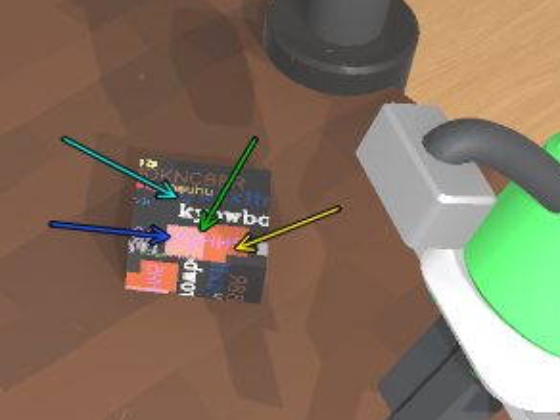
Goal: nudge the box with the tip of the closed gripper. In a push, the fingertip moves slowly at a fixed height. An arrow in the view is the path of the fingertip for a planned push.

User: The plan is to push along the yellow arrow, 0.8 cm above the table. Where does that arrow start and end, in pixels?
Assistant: From [338, 208] to [237, 248]

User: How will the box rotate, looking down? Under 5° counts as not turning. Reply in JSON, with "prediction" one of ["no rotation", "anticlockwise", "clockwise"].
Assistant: {"prediction": "clockwise"}
